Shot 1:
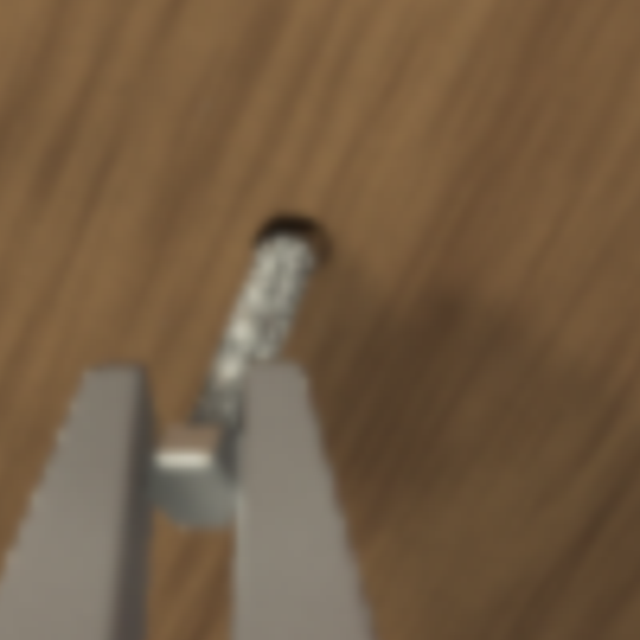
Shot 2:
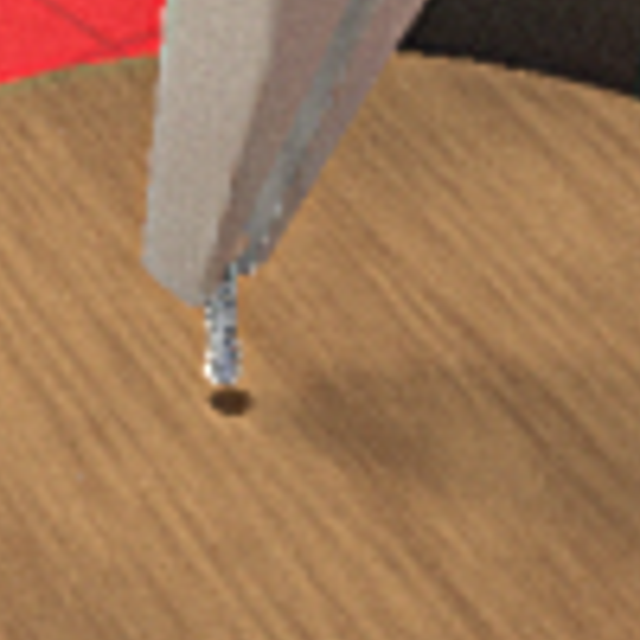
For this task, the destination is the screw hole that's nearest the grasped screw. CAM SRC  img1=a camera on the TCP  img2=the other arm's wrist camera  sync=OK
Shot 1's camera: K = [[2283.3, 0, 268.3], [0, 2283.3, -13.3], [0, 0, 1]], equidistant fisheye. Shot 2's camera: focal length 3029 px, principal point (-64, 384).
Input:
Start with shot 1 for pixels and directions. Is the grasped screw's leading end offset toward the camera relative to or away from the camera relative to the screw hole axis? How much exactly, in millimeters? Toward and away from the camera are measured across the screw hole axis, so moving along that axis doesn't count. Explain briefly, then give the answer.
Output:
Shot 1: tip at (286, 257), screw hole at (292, 245)
Shot 2: tip at (224, 375), screw hole at (231, 401)
Let g be the gap along the axis, d the offset away from shot 1's camera, and s the offset to the right in shot 1
s ≈ -0.2 mm
In shot 1 it looks 0.7 mm out along the axis: 0.61 g + 0.8 d = 0.7
In shot 2 it looks 2.4 mm out along the axis: 0.8 g - 0.43 d + 0.43 s = 2.4
Solving: g = 2.5 mm, d = -1.1 mm
=> toward, 1.1 mm
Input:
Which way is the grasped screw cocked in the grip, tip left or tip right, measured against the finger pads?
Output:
right
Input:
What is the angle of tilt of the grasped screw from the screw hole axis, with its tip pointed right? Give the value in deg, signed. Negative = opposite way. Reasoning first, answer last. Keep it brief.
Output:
Tip at (286, 257)
10 mm back along its center line: (239, 374)
If it were straight, that would be at (271, 377)
The difference has a component of 31.9 px left
At about 19.86 px/mm, that's 31.9 / 19.86 = 1.6 mm
Its tail end leans asin(1.6 / 10) = 9° that way, so its tip points right
=> 9
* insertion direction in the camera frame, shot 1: [0.08, -0.51, 0.86]
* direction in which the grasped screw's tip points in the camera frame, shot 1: [0.24, -0.50, 0.83]
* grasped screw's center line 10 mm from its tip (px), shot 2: (220, 298)
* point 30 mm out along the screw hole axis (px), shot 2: (257, 136)
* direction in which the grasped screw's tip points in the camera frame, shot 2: [0.10, 0.72, 0.69]
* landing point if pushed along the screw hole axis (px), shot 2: (222, 397)
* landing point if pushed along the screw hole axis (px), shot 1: (290, 229)
